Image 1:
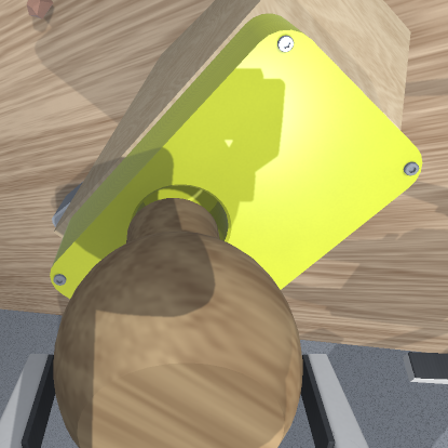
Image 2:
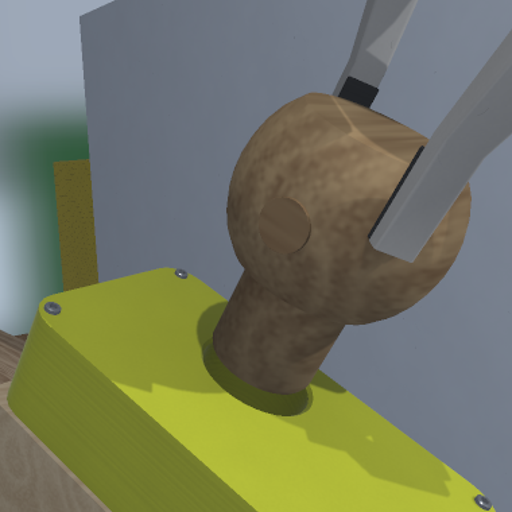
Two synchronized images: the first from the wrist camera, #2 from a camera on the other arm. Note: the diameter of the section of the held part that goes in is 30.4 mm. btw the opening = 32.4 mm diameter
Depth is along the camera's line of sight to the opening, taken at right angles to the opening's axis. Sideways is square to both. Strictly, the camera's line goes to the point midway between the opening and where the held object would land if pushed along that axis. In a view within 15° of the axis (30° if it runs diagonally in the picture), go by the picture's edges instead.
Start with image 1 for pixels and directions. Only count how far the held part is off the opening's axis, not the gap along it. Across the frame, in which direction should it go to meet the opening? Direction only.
right
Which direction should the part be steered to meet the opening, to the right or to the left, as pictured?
It should be steered to the right.
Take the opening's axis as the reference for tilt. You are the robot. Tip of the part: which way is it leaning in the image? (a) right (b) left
b
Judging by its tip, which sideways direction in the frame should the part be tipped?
Right
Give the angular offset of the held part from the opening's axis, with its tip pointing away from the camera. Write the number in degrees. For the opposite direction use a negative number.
-1
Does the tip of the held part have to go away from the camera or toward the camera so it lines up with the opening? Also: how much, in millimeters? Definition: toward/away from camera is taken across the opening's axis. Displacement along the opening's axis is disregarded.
Toward, 0.3 mm
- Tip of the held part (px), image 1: [172, 235]
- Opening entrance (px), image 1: [180, 229]
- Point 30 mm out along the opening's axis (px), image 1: [181, 287]
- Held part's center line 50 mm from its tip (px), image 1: [177, 354]
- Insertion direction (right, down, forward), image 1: [0.00, -0.47, 0.88]
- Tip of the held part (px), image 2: [260, 358]
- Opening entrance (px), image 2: [257, 373]
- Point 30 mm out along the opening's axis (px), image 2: [305, 286]
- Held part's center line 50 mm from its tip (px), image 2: [344, 207]
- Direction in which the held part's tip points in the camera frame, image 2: [-0.37, 0.80, 0.47]
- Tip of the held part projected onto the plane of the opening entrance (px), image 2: [255, 367]
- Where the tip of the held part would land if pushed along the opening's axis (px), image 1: [172, 229]
